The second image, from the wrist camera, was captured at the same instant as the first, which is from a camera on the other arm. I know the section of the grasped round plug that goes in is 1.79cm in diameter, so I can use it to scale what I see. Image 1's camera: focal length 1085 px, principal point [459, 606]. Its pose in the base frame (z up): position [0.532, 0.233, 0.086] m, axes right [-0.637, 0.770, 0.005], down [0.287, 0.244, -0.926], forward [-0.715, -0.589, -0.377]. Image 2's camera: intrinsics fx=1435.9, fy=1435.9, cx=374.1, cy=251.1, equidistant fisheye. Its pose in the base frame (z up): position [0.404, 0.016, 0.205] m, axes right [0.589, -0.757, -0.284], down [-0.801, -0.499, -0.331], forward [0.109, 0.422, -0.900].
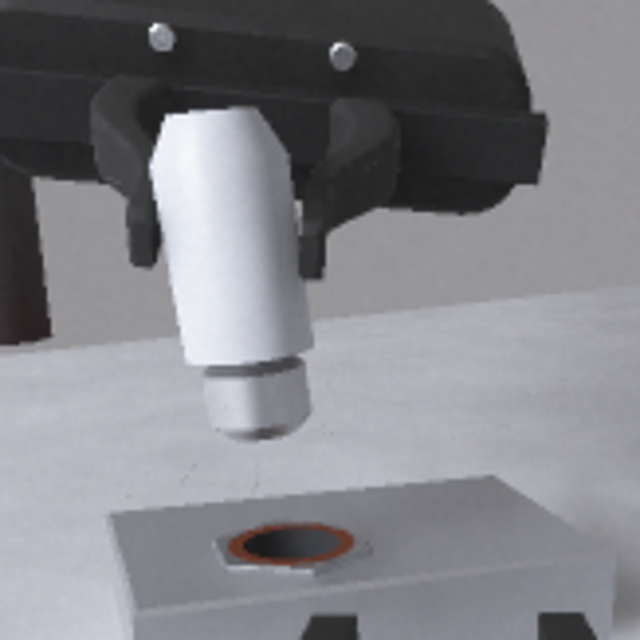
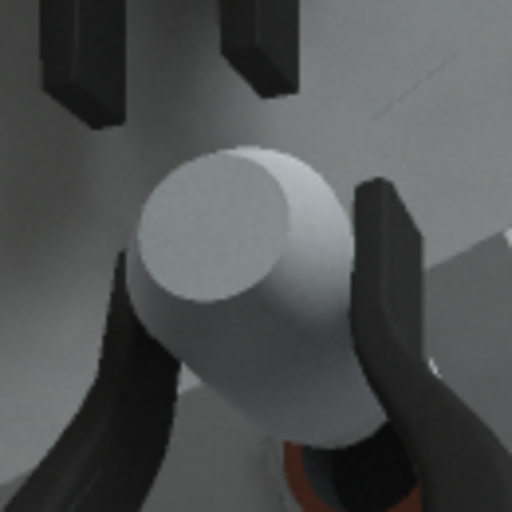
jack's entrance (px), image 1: [291, 543]
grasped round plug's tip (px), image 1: [264, 431]
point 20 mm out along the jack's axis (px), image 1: [285, 438]
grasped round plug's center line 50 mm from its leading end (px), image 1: [213, 124]
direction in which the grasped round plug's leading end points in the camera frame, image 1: [0.09, 0.92, 0.39]
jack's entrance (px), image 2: [364, 450]
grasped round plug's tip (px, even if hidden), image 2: [336, 382]
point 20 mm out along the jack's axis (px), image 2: [317, 418]
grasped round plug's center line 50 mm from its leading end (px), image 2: [218, 233]
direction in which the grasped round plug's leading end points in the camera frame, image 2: [0.19, 0.36, 0.91]
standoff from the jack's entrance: 22.1 mm
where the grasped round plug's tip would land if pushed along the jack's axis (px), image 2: [385, 422]
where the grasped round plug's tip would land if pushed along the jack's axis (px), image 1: [271, 549]

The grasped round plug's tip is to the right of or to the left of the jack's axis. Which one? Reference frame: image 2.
right

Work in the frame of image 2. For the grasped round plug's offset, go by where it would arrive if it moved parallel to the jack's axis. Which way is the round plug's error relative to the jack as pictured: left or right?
Right

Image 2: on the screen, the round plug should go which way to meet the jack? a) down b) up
a

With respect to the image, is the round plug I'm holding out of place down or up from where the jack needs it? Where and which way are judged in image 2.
up

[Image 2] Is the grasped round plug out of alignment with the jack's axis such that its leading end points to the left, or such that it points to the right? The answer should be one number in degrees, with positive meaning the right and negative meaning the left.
-5

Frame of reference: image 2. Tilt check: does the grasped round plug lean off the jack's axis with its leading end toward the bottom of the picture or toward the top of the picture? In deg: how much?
down, 1 degree

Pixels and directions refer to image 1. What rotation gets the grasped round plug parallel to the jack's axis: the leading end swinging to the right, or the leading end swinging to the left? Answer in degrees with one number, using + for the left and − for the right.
6

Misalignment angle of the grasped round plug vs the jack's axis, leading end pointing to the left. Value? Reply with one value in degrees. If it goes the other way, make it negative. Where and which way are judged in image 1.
-6
